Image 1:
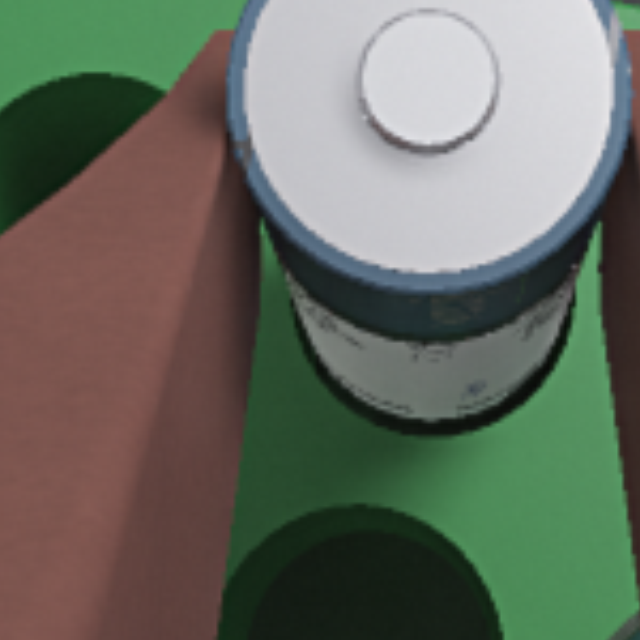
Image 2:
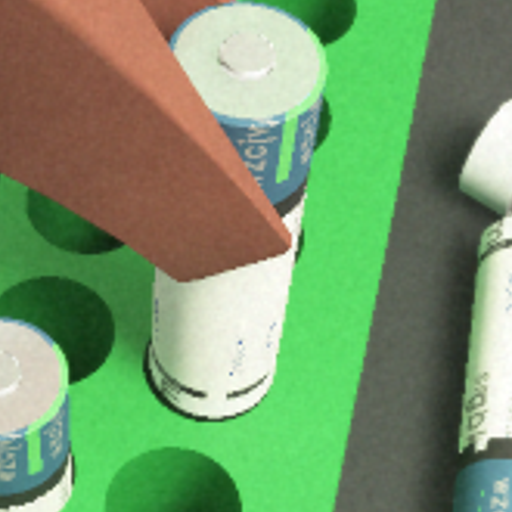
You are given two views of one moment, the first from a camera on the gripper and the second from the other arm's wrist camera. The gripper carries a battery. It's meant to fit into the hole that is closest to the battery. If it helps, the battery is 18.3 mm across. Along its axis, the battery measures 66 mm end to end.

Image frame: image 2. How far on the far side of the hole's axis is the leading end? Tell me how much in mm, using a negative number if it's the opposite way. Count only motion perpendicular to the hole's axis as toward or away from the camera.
+0.1
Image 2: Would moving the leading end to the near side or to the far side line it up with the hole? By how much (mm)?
0.1 mm to the near side
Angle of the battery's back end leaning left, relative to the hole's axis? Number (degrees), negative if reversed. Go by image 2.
+0.1
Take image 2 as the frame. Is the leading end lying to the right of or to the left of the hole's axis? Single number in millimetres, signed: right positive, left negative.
+0.5
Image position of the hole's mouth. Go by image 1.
[433, 288]
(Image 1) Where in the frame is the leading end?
[432, 279]
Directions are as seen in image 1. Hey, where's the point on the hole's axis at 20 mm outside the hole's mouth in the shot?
[433, 244]
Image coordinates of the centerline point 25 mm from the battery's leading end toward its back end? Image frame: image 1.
[431, 222]
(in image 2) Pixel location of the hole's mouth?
[208, 365]
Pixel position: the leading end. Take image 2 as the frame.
[212, 364]
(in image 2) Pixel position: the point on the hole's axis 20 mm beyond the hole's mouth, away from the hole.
[217, 288]
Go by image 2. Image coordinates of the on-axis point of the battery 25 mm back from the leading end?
[223, 266]
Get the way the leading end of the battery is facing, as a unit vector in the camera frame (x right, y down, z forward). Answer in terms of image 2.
[-0.07, 0.44, 0.89]
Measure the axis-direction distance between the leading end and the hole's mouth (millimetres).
0.2
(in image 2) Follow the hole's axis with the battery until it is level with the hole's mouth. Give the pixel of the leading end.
[212, 365]
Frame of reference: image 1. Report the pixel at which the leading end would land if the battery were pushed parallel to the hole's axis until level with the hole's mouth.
[432, 280]
